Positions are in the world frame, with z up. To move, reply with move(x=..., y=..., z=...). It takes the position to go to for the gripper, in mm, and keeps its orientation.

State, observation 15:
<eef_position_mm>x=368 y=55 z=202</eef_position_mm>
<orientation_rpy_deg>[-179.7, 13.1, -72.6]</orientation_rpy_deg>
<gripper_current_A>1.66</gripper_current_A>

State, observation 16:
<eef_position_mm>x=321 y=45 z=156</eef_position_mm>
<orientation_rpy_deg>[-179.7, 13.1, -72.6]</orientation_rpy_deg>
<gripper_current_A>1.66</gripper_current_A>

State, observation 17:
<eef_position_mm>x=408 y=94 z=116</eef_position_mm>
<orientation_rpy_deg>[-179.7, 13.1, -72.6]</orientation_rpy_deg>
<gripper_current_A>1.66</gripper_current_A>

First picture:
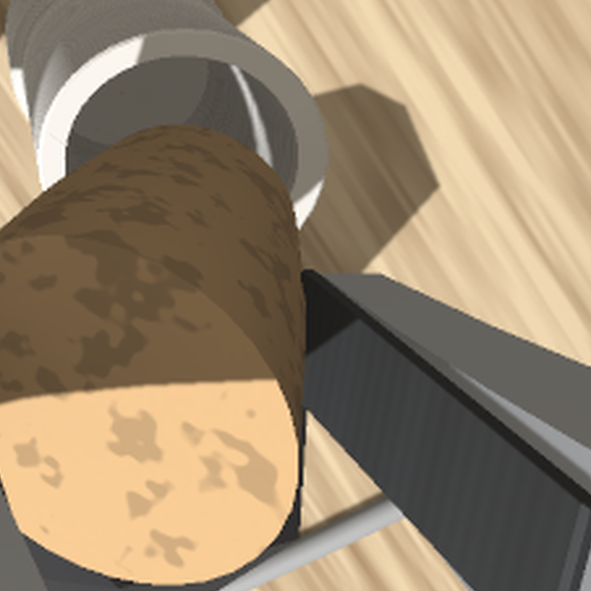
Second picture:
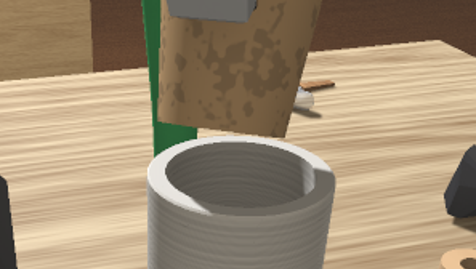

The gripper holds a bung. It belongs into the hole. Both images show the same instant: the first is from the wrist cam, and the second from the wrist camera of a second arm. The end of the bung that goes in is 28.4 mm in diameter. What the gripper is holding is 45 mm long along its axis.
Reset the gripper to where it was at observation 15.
move(x=368, y=55, z=202)

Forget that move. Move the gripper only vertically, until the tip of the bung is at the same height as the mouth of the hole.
move(x=408, y=94, z=108)

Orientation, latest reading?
[-179.7, 13.1, -72.6]

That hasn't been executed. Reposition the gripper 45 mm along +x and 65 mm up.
move(x=453, y=94, z=181)
